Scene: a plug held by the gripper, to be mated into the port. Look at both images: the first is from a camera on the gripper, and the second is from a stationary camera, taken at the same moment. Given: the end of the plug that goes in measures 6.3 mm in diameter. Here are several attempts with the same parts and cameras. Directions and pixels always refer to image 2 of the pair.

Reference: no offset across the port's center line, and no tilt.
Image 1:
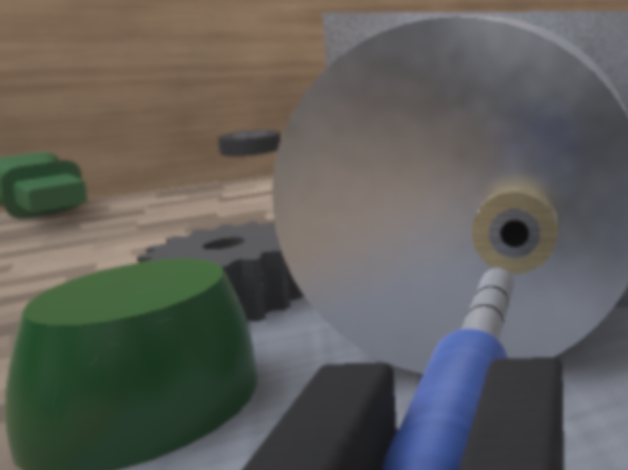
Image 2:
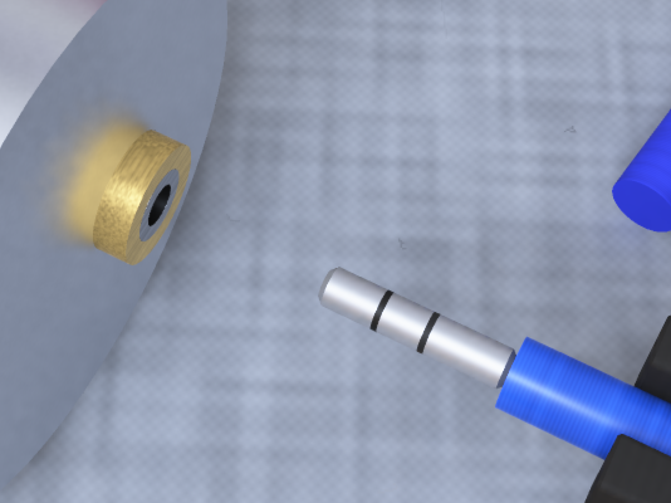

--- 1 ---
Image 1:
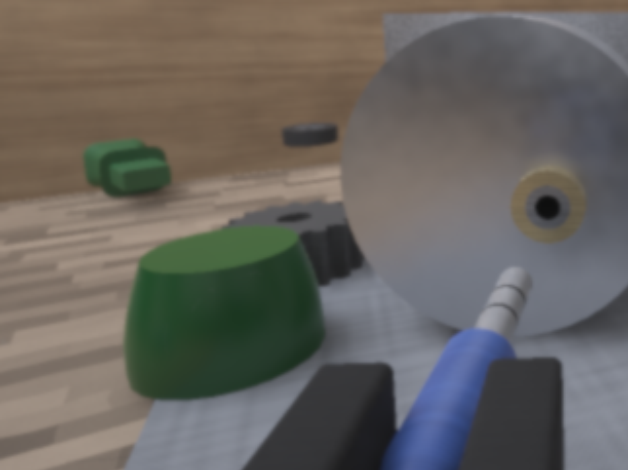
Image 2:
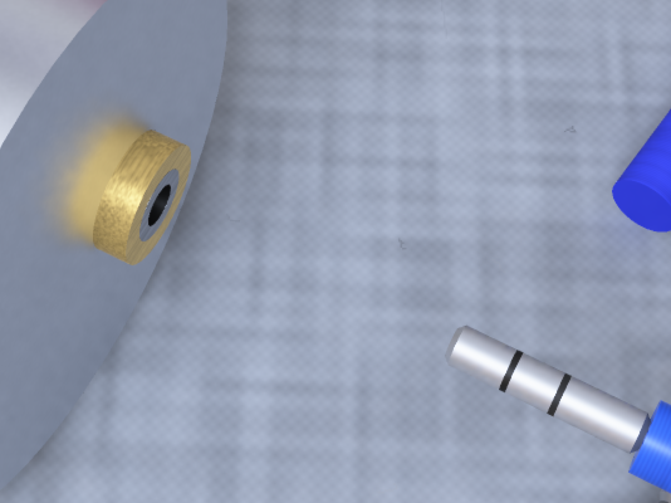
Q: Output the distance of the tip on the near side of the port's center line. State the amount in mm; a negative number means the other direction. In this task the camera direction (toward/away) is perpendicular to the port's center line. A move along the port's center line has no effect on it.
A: -0.2
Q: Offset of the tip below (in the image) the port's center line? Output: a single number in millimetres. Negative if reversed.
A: -0.2
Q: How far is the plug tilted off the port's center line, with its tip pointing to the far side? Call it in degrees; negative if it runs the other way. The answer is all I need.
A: 0
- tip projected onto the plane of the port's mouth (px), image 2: (160, 204)
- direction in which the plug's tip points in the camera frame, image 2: [-0.88, -0.40, 0.24]
